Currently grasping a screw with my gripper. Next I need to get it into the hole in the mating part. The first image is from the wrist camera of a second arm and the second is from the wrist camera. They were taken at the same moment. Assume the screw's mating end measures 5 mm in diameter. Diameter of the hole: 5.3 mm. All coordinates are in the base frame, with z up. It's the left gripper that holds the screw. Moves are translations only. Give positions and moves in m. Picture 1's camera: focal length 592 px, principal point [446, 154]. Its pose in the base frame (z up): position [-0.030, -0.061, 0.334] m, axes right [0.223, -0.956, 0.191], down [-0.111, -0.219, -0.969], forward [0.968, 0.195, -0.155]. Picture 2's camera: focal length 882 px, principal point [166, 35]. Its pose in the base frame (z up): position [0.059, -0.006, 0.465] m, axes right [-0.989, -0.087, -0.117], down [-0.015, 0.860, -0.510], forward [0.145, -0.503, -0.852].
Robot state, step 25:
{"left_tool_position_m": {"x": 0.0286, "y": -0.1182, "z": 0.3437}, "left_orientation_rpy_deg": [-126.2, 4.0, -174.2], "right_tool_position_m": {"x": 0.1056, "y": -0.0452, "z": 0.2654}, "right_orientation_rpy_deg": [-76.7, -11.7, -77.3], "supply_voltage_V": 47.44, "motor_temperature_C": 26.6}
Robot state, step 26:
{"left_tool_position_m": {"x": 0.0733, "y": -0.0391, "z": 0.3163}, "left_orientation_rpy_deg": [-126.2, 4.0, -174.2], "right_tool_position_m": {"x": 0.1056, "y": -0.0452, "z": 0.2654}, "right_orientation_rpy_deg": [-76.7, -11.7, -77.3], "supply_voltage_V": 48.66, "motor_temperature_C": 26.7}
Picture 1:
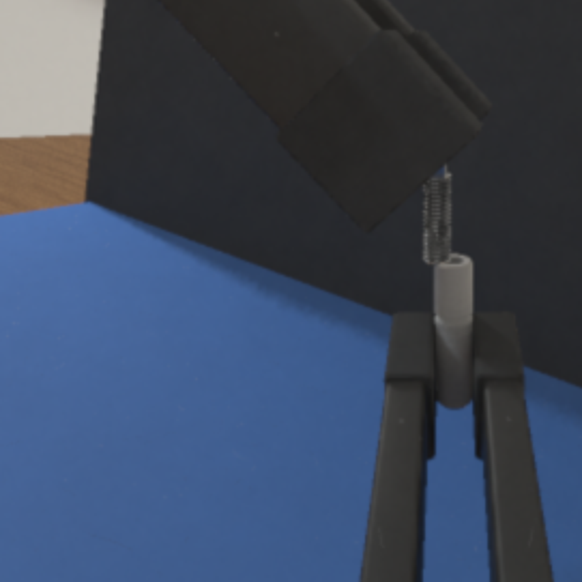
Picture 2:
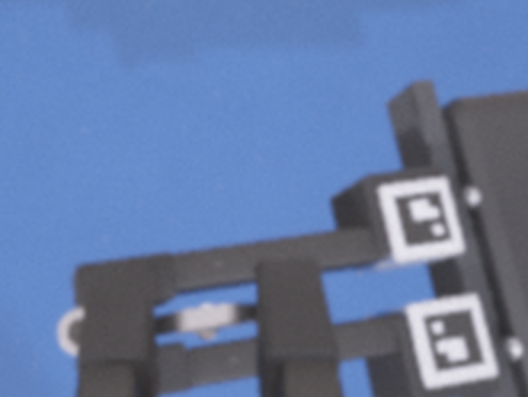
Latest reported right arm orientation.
[-76.7, -11.7, -77.3]
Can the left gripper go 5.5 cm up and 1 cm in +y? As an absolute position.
{"x": 0.0733, "y": -0.0291, "z": 0.3713}
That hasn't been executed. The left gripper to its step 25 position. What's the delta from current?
{"x": -0.0447, "y": -0.0791, "z": 0.0274}
